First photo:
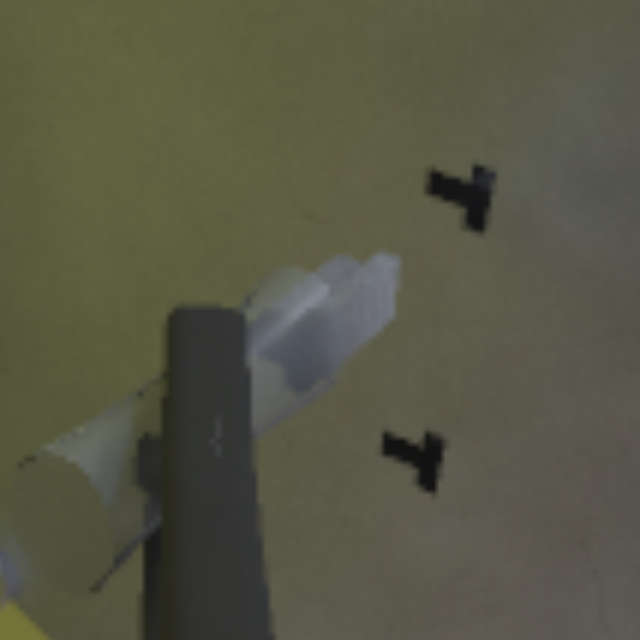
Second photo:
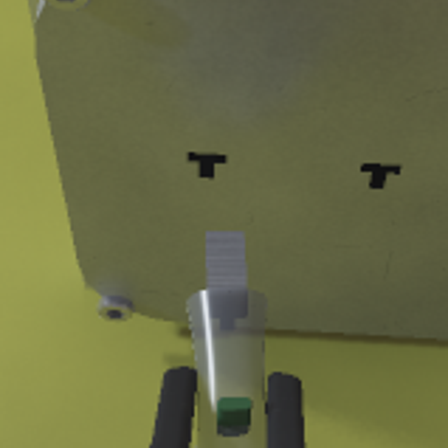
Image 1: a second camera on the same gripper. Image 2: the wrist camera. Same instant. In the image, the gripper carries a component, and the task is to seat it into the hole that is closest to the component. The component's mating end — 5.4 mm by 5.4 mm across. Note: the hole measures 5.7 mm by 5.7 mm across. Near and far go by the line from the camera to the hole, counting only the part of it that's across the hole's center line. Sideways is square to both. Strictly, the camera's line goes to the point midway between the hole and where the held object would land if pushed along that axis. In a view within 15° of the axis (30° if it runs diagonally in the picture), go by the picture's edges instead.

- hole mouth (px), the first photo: [458, 192]
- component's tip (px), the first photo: [367, 276]
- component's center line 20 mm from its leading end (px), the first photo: [218, 397]
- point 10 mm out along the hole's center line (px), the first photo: [397, 233]
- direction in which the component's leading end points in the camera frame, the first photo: [0.54, -0.42, 0.73]
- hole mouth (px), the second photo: [206, 166]
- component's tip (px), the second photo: [224, 241]
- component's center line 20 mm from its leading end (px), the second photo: [230, 368]
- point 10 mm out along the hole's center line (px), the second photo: [202, 223]
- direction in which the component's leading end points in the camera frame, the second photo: [-0.04, -0.92, 0.39]
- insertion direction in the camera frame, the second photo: [0.05, -0.91, 0.40]
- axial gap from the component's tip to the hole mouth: 12 mm
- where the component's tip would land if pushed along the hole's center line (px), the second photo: [229, 171]
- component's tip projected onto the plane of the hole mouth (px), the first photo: [442, 224]

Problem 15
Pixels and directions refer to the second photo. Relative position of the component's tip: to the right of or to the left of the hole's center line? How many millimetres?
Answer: 3 mm right

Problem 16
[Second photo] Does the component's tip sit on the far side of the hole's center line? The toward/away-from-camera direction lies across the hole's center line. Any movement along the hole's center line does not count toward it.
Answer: yes

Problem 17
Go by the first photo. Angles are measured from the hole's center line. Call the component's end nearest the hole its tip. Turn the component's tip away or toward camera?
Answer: away

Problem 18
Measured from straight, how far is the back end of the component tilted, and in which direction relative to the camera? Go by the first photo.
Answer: 5°, away from the camera

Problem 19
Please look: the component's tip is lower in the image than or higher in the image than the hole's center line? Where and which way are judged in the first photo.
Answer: lower
